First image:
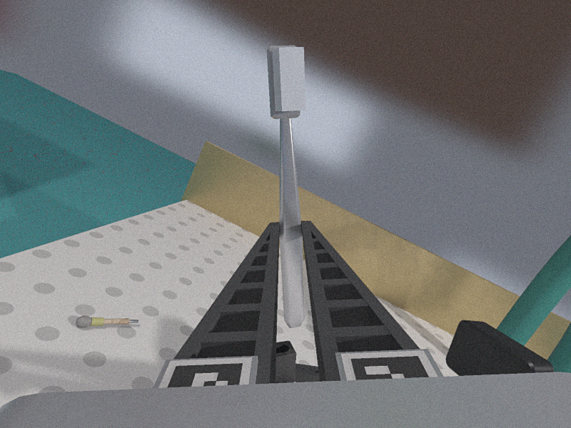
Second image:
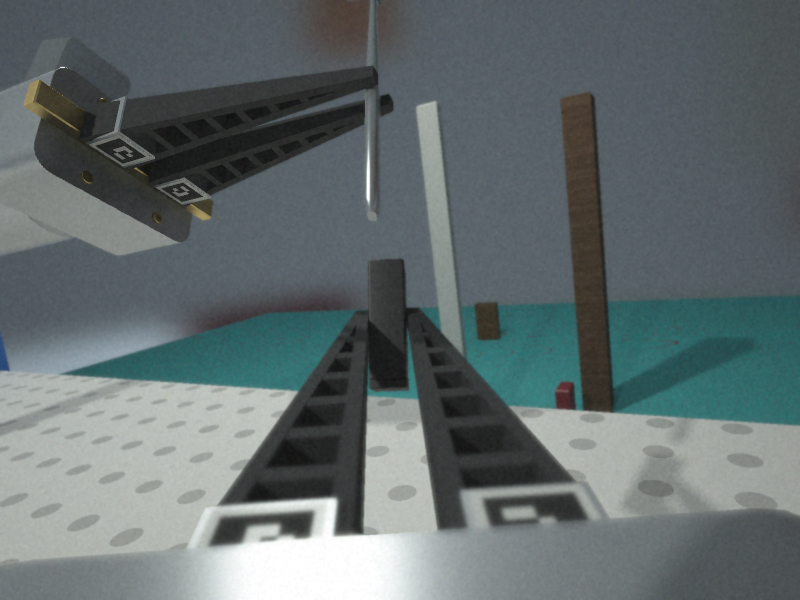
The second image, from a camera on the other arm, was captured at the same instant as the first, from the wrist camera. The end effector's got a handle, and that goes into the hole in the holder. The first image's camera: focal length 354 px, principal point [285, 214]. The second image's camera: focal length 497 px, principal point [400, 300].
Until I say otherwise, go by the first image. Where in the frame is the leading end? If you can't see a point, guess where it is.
[294, 325]
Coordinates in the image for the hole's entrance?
[277, 348]
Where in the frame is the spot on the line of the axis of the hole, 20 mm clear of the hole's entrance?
[279, 312]
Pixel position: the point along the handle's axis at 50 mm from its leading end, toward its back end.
[290, 226]
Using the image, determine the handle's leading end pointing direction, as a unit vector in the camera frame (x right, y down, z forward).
[0.05, 0.95, 0.30]
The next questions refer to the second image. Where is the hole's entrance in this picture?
[387, 266]
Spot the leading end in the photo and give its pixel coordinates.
[372, 216]
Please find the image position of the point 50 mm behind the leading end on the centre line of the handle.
[373, 89]
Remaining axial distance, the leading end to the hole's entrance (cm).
1.47 cm
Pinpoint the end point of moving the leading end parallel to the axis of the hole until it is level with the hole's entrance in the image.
[372, 261]
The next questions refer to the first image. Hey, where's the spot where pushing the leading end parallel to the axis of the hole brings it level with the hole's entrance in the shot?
[292, 352]
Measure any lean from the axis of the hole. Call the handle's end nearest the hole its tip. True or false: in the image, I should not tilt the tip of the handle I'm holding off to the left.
False
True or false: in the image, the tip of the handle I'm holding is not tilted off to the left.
True
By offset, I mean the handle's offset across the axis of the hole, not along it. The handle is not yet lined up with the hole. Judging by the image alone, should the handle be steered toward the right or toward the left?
Toward the left
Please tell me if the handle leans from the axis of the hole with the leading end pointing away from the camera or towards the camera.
away
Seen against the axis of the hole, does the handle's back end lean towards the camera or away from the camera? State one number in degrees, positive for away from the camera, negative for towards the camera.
-2
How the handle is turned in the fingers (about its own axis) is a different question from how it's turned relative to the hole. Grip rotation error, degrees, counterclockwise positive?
+17°
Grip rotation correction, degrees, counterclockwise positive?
-17°
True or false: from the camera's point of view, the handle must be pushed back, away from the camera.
True
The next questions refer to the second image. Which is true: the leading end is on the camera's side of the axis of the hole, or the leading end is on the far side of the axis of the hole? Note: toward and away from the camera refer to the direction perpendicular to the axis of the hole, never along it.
camera's side
